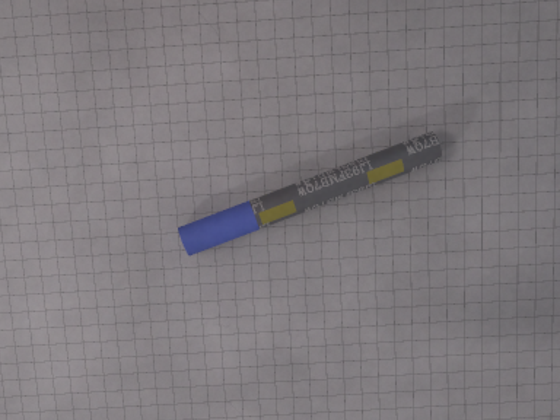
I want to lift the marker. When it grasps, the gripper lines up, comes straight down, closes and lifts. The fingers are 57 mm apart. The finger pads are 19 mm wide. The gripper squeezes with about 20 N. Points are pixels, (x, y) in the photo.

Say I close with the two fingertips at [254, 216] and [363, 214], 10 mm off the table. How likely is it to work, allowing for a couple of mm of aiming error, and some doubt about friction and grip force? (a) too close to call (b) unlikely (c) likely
b
